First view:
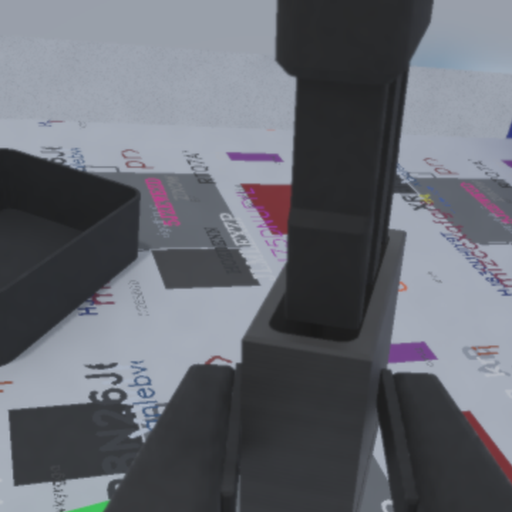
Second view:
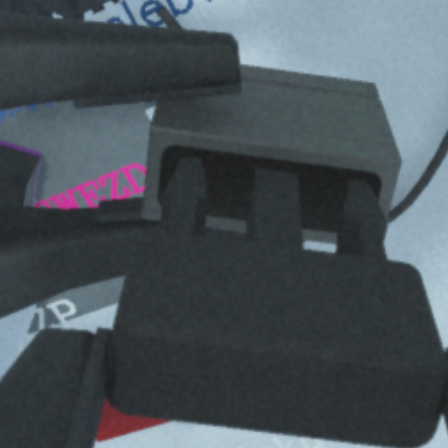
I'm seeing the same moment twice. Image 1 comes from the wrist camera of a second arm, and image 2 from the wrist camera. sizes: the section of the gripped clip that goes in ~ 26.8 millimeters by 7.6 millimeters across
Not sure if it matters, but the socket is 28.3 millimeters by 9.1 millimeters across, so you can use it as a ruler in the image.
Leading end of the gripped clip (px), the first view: (341, 273)
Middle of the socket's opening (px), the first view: (336, 275)
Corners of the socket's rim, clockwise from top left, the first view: (320, 224), (391, 233), (356, 344), (264, 330)
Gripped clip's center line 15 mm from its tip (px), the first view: (354, 138)
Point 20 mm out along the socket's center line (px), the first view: (352, 87)
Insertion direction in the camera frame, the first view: [-0.03, 0.82, 0.57]
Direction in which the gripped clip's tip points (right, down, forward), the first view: [-0.03, 0.82, 0.57]
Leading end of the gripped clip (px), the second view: (271, 196)
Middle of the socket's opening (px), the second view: (268, 191)
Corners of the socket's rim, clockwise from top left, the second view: (162, 142), (385, 173), (369, 237), (155, 209)
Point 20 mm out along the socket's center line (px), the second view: (270, 265)
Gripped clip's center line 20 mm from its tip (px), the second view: (273, 270)
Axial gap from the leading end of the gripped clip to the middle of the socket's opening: 0.2 mm
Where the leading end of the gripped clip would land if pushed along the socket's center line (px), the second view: (271, 195)
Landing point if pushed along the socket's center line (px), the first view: (341, 274)
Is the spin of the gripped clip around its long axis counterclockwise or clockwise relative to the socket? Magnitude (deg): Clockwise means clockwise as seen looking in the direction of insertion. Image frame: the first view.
0°
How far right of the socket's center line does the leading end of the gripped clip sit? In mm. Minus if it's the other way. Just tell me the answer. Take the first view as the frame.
0.6
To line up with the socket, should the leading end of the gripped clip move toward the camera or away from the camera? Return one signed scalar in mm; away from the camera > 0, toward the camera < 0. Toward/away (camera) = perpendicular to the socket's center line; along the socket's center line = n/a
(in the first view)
-0.4
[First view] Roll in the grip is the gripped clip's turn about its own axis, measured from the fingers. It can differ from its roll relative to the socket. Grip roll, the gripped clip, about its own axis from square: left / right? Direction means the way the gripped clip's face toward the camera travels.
Left
